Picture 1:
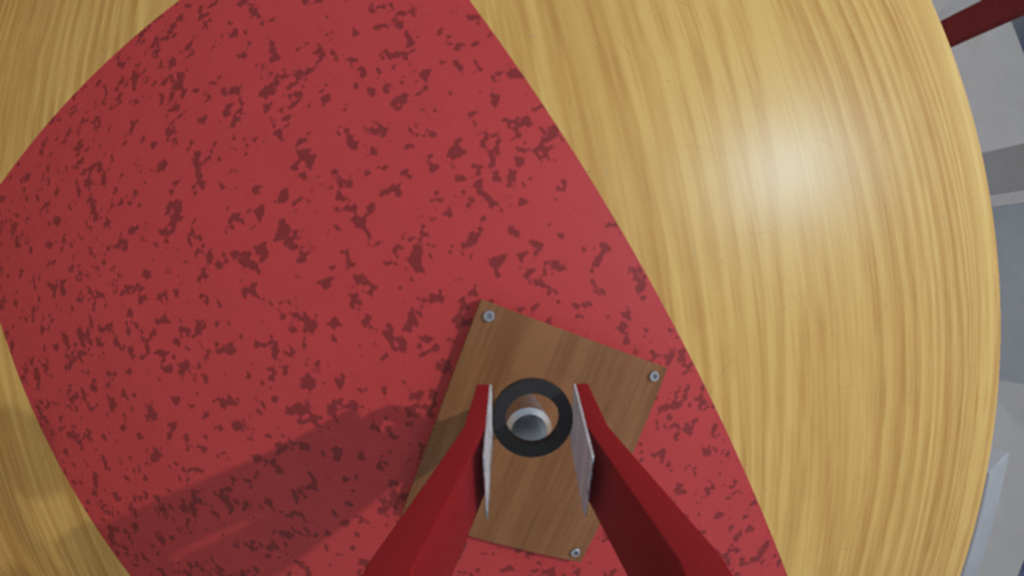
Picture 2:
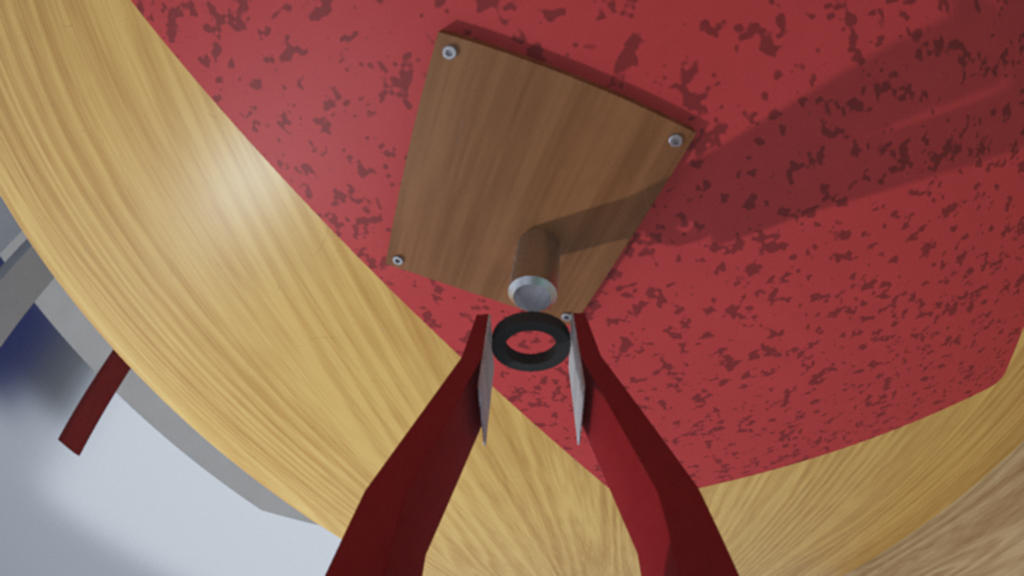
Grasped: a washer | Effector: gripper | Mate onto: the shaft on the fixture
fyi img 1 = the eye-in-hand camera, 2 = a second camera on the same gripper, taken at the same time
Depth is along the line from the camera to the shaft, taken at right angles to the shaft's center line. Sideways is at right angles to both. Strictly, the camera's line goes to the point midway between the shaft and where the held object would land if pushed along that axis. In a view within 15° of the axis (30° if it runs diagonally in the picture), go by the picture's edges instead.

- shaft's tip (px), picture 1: (529, 431)
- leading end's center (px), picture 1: (531, 415)
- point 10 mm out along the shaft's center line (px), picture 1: (533, 440)
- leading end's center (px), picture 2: (531, 337)
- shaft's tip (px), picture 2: (532, 298)
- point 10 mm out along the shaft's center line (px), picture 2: (529, 319)
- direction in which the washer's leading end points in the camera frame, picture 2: [0.02, -0.68, 0.73]
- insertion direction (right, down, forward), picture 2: [0.13, -0.68, 0.72]
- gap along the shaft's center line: 10.0 mm
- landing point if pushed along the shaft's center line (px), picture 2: (533, 316)
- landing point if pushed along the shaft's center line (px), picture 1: (527, 407)

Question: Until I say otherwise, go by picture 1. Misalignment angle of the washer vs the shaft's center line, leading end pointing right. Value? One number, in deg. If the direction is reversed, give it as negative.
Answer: 5.6

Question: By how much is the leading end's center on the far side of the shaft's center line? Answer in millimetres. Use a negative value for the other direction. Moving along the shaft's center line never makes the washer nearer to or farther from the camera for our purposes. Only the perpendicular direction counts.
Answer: -8.5

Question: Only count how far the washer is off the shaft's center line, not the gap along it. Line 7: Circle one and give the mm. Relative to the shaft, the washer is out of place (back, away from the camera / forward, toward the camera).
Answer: Forward, toward the camera, 8.5 mm

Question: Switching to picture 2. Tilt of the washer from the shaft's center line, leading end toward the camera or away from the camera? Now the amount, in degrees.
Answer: away, 0.6 deg
